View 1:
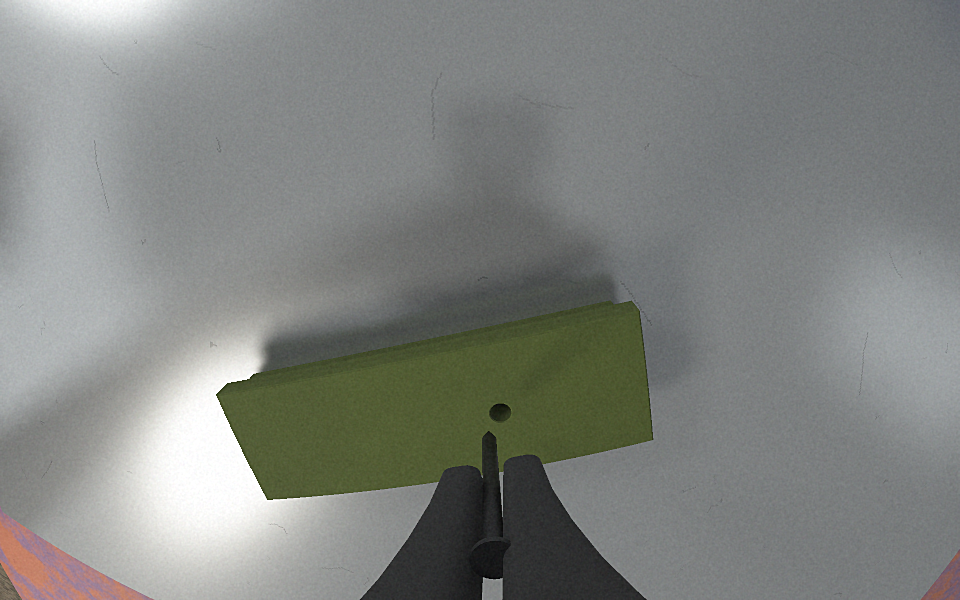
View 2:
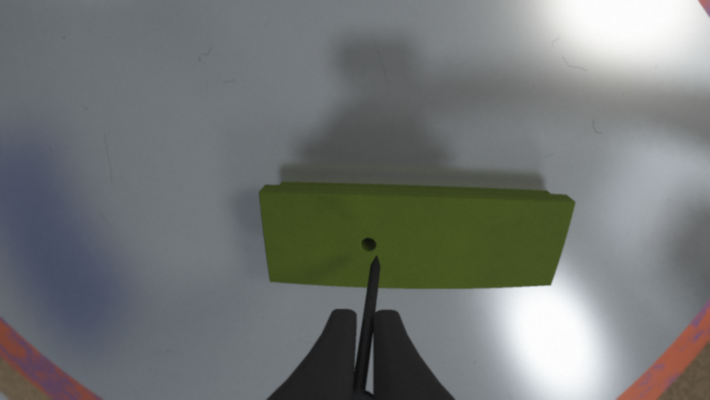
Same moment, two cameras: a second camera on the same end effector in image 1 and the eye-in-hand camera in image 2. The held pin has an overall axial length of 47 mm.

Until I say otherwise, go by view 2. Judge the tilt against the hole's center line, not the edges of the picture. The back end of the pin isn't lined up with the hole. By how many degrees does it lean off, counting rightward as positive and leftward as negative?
-4°

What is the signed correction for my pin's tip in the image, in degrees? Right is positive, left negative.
-4°

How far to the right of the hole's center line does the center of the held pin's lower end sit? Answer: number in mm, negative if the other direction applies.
2.8

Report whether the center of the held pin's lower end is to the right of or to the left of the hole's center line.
right

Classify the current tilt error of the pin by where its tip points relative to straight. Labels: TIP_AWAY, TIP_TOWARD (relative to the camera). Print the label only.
TIP_TOWARD

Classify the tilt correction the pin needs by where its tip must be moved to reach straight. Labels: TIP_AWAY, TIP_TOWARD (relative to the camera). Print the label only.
TIP_AWAY

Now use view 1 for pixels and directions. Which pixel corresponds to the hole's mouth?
(500, 413)

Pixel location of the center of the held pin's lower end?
(488, 431)

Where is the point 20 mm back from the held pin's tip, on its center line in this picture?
(490, 472)

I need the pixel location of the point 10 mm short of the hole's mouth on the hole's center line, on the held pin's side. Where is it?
(500, 436)

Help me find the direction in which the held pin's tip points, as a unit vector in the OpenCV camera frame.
[0.00, -0.13, 0.99]

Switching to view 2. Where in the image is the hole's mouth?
(368, 244)

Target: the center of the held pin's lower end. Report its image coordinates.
(376, 256)

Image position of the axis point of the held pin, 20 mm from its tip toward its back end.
(370, 305)

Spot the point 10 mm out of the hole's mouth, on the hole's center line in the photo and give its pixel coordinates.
(367, 261)

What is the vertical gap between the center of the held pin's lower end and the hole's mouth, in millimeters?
6.9

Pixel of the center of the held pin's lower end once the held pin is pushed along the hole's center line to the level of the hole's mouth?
(376, 244)

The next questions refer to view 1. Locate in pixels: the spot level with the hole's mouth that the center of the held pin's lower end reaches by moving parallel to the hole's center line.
(489, 415)
